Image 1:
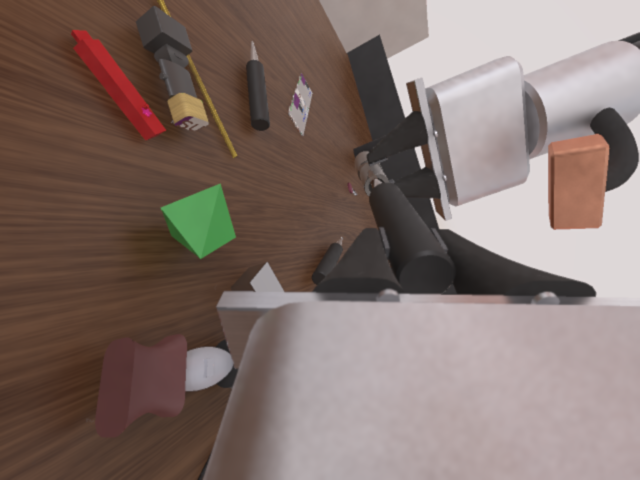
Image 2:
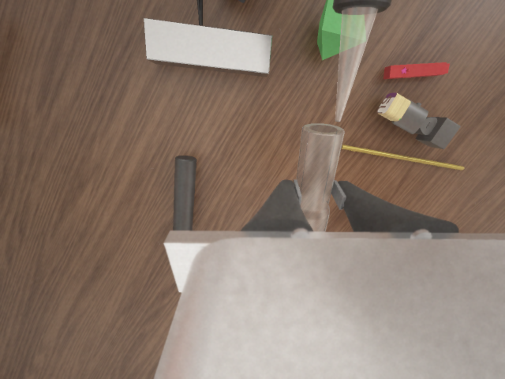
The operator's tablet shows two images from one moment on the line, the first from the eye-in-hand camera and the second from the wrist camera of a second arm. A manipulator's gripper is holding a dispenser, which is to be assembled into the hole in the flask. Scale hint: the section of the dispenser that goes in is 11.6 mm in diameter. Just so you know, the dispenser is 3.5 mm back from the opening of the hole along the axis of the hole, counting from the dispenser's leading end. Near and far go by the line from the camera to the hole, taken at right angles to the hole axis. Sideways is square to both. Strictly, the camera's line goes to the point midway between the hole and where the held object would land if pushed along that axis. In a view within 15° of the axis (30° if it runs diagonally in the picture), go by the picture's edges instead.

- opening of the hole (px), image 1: [377, 186]
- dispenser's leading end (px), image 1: [376, 180]
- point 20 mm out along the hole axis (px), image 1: [381, 195]
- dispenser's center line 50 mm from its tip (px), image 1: [388, 205]
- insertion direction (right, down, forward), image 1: [0.01, -0.44, 0.90]
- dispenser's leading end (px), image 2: [337, 121]
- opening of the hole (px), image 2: [323, 128]
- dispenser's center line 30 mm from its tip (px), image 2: [354, 38]
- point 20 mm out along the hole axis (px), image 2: [331, 78]
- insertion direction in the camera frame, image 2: [-0.02, 0.86, 0.50]
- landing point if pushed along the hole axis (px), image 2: [336, 129]
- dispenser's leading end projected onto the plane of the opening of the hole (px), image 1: [375, 179]
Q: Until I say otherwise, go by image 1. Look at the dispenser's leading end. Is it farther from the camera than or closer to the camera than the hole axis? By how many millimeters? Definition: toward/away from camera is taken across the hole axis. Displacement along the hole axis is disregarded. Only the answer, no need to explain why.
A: closer, 5.5 mm
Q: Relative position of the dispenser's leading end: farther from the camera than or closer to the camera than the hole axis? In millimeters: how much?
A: closer, 5.5 mm
